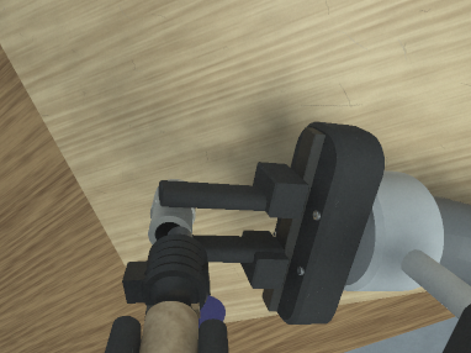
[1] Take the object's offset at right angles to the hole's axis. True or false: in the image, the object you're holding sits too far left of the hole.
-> False
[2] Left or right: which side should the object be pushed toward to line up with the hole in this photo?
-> left
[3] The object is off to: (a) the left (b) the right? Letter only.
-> b
